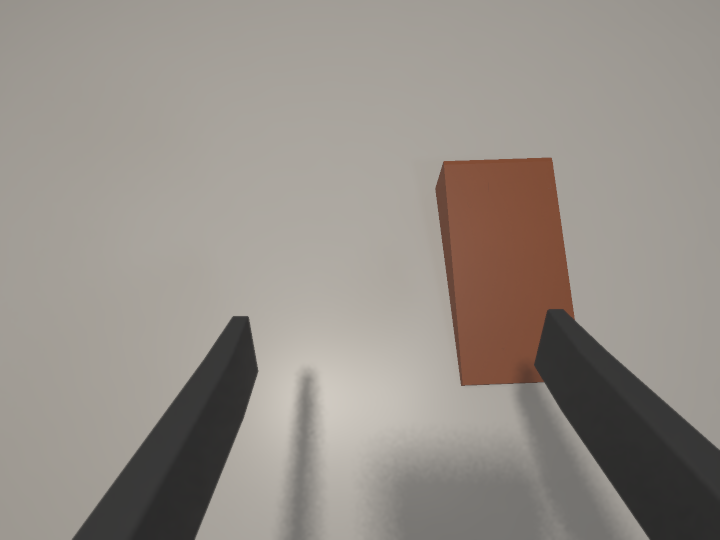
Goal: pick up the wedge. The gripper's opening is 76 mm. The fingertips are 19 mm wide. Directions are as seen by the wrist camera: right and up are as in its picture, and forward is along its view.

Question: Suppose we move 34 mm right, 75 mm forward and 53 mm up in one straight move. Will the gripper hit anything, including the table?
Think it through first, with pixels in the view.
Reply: Path of the gripper's tip: [397, 342] to [457, 195]
Height above the table: 63 mm to 13 mm
After 80 mm, a finger hits the wedge at [538, 231].
Answer: Yes.

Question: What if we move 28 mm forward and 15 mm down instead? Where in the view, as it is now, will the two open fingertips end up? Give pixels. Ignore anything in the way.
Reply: [276, 374] and [502, 369]

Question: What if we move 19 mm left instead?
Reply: [180, 345] and [467, 338]

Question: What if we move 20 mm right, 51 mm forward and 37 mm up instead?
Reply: [339, 227] and [532, 223]

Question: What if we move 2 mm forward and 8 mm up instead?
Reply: [256, 313] and [536, 306]

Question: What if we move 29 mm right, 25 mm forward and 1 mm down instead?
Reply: [364, 332] and [594, 327]

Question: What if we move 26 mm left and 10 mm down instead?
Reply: [153, 381] and [440, 375]

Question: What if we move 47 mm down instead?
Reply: [253, 521] and [540, 514]

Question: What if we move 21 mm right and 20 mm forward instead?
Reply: [336, 333] and [575, 327]
